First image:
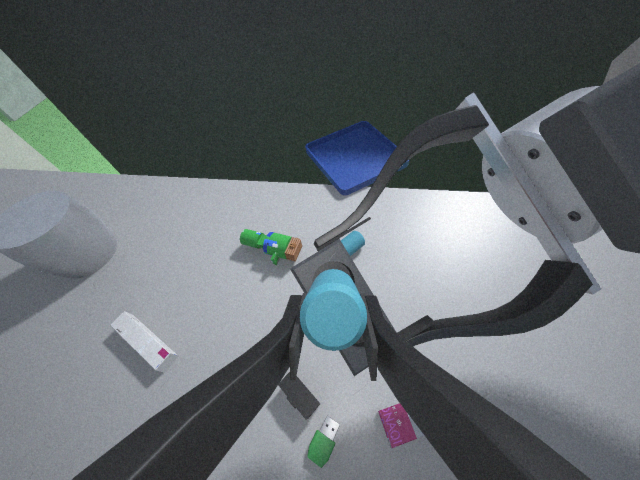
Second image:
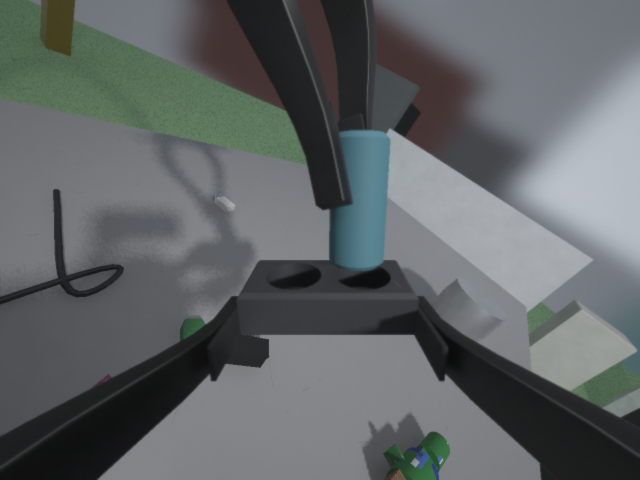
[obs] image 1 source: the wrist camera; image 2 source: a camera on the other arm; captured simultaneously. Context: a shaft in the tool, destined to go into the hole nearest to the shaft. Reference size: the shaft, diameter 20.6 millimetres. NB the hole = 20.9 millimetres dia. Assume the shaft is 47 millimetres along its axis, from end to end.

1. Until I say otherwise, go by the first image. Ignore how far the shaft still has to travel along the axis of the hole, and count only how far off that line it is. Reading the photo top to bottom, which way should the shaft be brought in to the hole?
Toward the top
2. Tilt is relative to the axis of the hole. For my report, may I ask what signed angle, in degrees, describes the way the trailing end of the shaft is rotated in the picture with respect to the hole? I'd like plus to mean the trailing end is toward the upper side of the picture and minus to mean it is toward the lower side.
-2.9°
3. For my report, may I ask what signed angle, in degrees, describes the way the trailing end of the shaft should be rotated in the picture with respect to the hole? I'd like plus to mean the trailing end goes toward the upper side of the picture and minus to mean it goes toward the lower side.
+2.9°
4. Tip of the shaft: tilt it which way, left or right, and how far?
5.4° to the left
